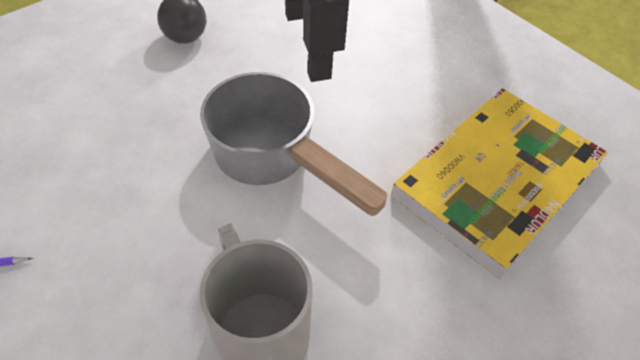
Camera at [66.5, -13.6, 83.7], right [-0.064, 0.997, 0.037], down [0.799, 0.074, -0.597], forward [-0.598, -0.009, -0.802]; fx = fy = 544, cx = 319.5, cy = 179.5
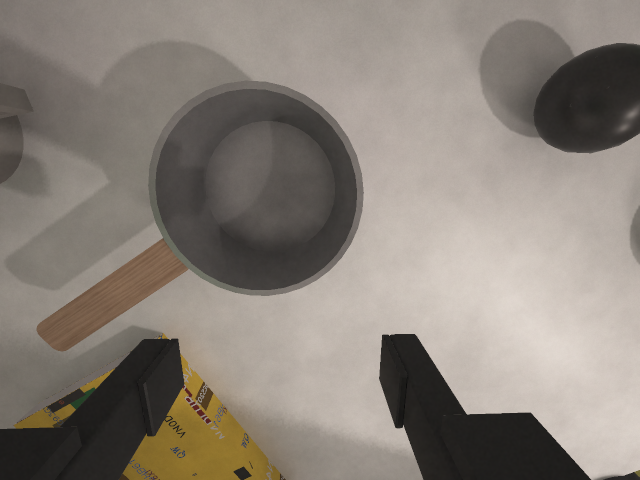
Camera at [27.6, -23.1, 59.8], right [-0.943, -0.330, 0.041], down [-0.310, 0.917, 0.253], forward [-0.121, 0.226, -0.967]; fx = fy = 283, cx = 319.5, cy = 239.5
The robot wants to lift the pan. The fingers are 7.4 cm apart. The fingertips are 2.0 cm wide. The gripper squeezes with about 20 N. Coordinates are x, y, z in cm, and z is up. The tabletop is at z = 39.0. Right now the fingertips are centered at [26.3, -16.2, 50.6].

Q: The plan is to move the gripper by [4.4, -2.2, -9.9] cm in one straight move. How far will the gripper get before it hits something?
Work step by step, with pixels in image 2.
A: Path of the gripper's tip: [282, 359] to [242, 218]
Height above the table: 11.6 cm to 1.6 cm
After 6.7 cm, a finger hits the pan at [181, 258].
Answer: About 6.7 cm

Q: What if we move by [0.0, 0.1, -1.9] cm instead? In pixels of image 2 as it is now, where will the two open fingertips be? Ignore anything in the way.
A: [199, 334] and [369, 331]

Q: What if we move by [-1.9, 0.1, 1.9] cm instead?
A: [216, 419] and [446, 412]

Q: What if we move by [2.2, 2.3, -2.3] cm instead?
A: [145, 356] and [306, 353]

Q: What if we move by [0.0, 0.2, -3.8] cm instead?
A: [213, 314] and [360, 312]

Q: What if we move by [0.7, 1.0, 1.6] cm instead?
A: [132, 413] and [360, 406]

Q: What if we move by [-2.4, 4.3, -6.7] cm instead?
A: [248, 356] and [363, 354]

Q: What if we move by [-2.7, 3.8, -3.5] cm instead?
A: [245, 388] and [382, 384]
